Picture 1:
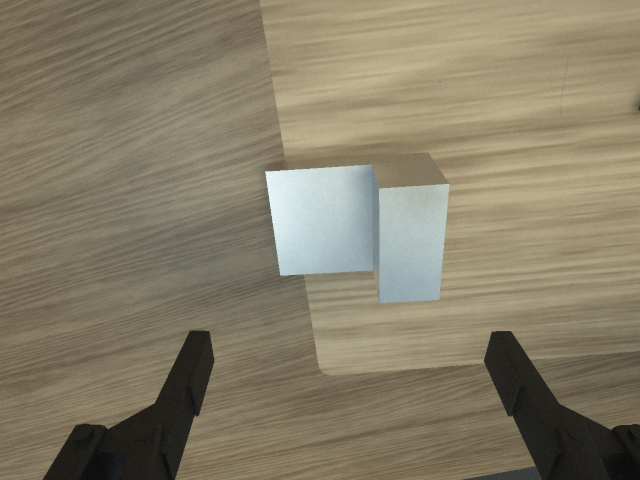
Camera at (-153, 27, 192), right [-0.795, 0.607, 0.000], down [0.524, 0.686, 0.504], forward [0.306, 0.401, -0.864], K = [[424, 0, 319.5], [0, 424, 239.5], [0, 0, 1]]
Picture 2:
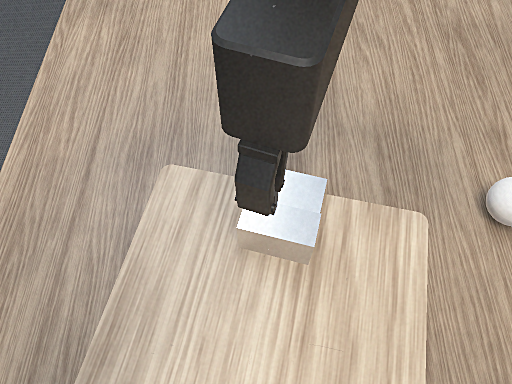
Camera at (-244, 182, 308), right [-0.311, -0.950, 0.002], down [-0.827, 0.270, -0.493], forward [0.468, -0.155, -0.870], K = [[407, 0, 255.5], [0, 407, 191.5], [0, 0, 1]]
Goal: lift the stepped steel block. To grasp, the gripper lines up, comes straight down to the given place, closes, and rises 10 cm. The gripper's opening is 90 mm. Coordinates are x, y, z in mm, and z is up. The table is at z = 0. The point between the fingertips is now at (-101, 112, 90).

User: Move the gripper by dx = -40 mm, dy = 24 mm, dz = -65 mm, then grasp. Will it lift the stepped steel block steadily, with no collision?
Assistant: Yes.
